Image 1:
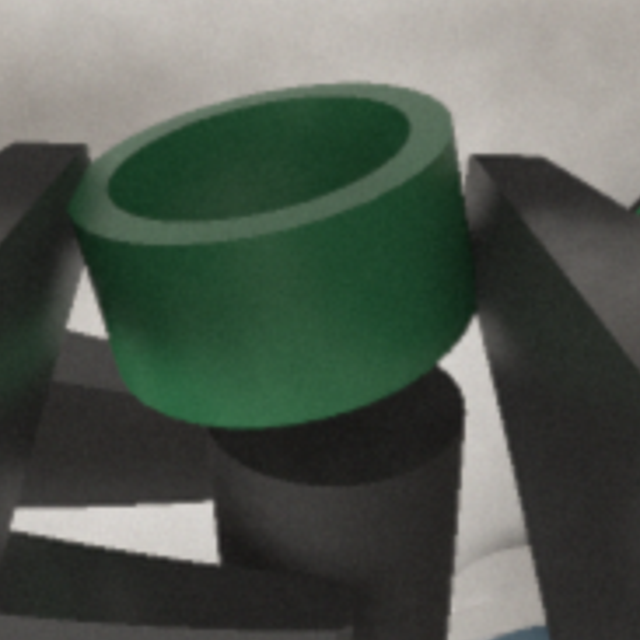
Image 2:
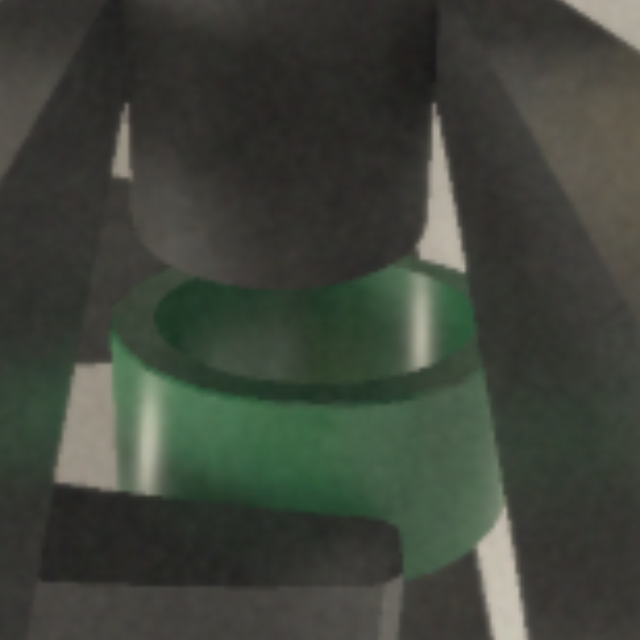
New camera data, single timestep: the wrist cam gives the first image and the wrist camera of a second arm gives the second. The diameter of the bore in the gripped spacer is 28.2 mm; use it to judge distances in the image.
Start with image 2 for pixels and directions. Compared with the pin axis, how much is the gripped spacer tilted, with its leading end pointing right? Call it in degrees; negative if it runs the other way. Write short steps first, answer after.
Leading end at (315, 313)
10 mm back along its center line: (313, 412)
If it were straight, that would be at (313, 402)
The difference has a component of 0.1 px right
At about 11.04 px/mm, that's 0.1 / 11.04 = 0.0 mm
Its tail end leans asin(0.0 / 10) = 0° that way
=> 0
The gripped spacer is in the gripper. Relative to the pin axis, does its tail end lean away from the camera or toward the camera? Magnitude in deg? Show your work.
Leading end at (315, 313)
10 mm back along its center line: (313, 412)
If it were straight, that would be at (313, 402)
The difference has a component of 10.9 px toward the camera
At about 6.46 px/mm, that's 10.9 / 6.46 = 1.7 mm
Its tail end leans asin(1.7 / 10) = 10° that way, so its leading end points away from the camera
=> toward, 10°
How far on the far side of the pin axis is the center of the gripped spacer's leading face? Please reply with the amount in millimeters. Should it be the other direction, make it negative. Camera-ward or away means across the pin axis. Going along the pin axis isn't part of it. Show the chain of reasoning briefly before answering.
Image 2: leading end at (315, 313), pin at (280, 213)
Image 1: leading end at (295, 317), pin at (335, 404)
Let g be the gap along the axis, d the offset away from image 2's camera, and s the offset to the right in image 2
s ≈ 3.2 mm
In image 2 it looks 9.0 mm out along the axis: 0.88 g - 0.47 d + 0.01 s = 9.0
In image 1 it looks -3.7 mm across the axis (right is positive): 1.0 d - 0.05 s = -3.7
Solving: g = 8.3 mm, d = -3.5 mm
=> -3.5
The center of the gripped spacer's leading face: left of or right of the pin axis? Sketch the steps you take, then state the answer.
Leading end at (315, 313), pin at (280, 213)
Gap along the axis ≈ 8.3 mm
Pushed straight on, it lands at (316, 232)
Its miss has a component of 37.1 px right
Scale that way ≈ 11.64 px/mm
Offset = 37.1 / 11.64 = 3.2 mm
=> right
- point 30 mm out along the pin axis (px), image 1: (330, 115)
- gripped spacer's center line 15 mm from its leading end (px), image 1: (263, 178)
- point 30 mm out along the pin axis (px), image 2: (278, 472)
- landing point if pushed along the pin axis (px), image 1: (298, 388)
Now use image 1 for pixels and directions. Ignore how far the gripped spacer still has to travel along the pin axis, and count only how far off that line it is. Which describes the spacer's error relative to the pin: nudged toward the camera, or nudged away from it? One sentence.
It's nudged away from the camera.
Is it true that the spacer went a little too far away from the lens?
Yes
